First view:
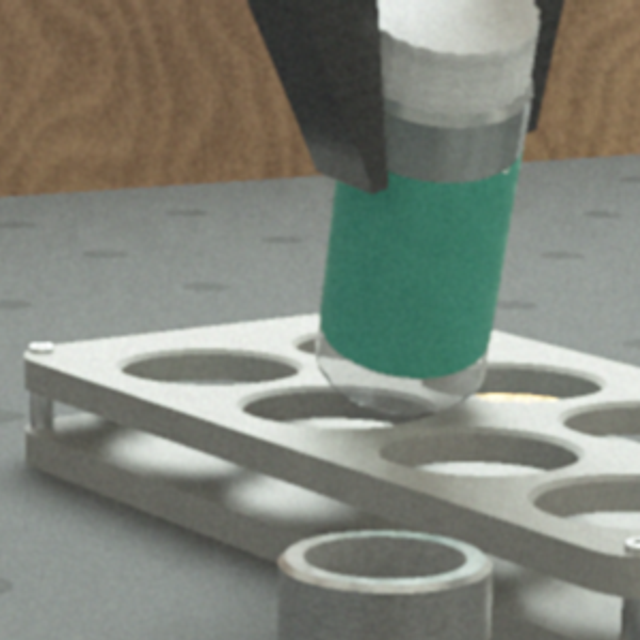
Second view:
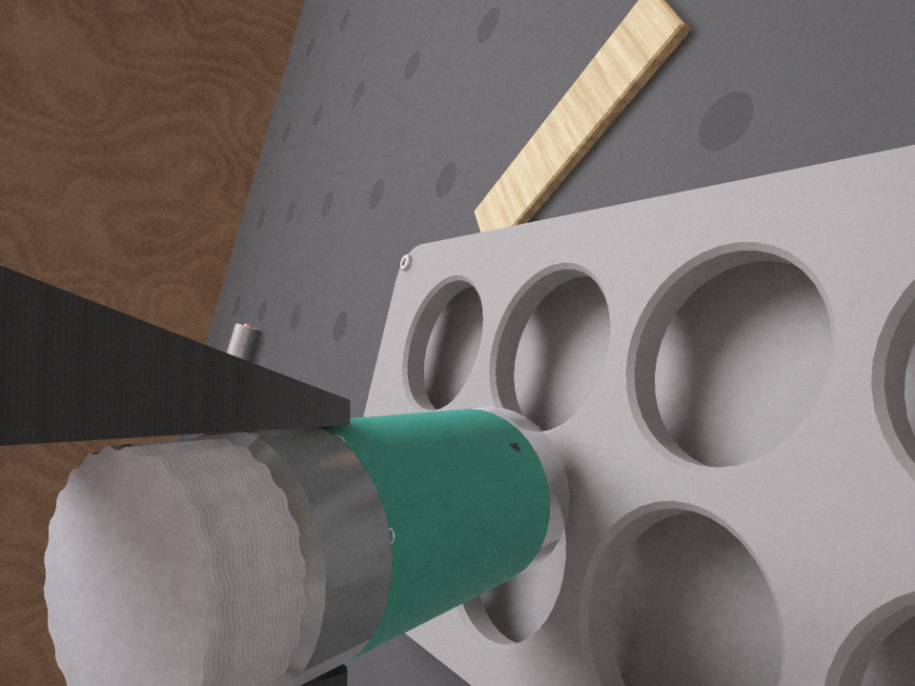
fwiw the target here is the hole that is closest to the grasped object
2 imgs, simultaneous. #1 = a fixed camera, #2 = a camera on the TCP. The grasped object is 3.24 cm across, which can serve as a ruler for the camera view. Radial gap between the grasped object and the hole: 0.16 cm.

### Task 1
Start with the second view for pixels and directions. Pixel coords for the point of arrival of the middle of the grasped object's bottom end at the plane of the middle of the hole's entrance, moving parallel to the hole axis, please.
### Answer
[523, 492]
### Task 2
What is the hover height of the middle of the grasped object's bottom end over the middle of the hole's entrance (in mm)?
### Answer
6.3 mm
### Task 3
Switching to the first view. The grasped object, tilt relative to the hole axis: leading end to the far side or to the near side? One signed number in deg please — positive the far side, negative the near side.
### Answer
25
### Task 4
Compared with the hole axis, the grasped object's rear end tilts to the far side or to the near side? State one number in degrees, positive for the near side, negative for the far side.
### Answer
25
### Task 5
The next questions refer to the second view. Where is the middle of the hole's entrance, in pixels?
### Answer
[501, 549]
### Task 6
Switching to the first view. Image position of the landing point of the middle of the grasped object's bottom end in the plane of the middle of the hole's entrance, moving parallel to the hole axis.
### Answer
[398, 401]
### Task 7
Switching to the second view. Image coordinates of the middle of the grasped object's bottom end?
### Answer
[498, 488]
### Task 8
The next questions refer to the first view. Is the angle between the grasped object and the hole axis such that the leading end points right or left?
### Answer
left
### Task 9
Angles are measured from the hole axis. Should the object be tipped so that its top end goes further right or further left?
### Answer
left
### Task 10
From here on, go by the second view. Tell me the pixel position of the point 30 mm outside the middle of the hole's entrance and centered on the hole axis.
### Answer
[372, 535]
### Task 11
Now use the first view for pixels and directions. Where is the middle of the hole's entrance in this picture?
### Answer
[336, 405]
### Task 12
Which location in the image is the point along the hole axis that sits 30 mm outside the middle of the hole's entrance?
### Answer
[339, 247]
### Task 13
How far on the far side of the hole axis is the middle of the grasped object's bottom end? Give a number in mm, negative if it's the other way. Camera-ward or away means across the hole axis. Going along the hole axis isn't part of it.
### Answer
5.1
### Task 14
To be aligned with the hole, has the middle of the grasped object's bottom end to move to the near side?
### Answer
yes
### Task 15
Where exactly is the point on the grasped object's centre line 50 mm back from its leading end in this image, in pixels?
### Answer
[431, 145]
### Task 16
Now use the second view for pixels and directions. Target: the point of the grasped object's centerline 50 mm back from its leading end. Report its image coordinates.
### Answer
[314, 539]
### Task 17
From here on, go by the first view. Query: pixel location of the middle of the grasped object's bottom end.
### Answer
[399, 368]
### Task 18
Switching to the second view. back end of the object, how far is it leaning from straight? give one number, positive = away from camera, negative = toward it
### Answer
-22°
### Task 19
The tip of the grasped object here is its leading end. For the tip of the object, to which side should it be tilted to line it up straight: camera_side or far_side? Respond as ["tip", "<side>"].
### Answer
["tip", "camera_side"]
